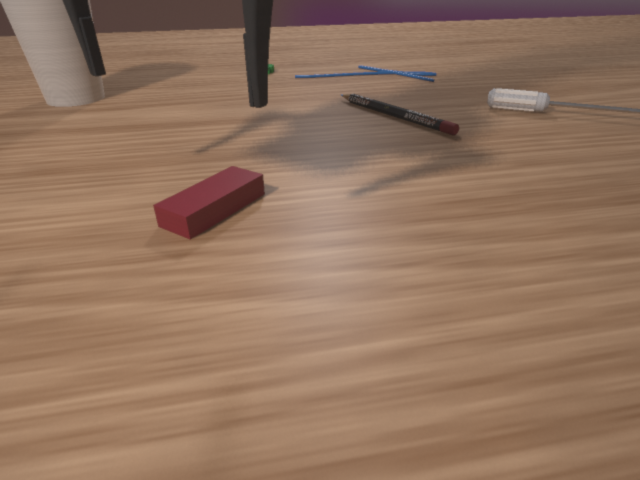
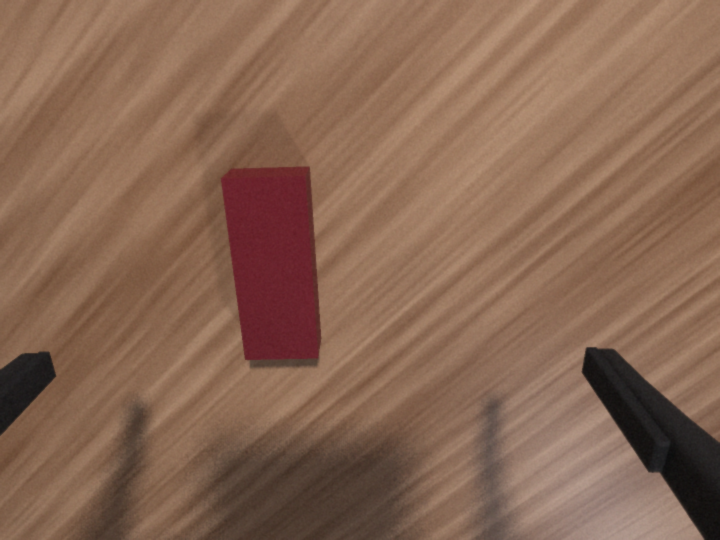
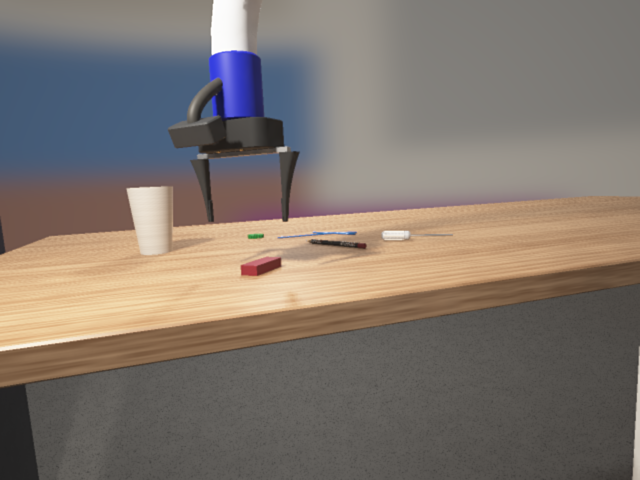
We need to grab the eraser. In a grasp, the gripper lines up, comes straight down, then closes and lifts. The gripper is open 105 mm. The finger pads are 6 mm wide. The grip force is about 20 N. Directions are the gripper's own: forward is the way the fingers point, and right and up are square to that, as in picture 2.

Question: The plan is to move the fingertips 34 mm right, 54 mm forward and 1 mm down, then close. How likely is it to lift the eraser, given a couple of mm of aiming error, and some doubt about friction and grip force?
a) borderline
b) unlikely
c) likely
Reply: b

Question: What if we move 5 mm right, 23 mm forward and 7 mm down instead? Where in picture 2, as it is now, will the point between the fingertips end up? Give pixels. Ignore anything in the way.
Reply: (346, 331)

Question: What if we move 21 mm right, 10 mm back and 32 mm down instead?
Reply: (422, 522)

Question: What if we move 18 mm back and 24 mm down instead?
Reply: (312, 525)
